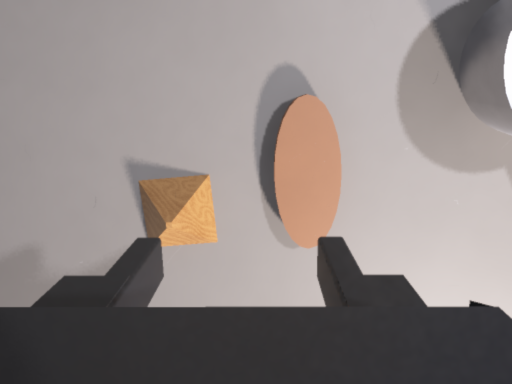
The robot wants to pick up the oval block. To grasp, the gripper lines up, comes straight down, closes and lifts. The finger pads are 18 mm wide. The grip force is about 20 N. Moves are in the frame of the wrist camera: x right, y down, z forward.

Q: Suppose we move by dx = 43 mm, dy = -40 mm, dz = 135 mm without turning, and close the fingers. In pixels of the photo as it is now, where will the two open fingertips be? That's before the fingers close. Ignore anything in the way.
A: (264, 173) and (347, 172)

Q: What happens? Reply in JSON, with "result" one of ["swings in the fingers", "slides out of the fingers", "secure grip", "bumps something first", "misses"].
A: {"result": "secure grip"}

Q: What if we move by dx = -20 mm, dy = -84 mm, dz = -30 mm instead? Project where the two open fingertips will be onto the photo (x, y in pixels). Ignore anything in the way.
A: (82, 11) and (270, 8)

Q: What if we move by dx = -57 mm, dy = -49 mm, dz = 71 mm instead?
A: (94, 152) and (199, 151)

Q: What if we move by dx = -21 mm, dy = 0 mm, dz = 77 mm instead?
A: (159, 235) and (261, 235)
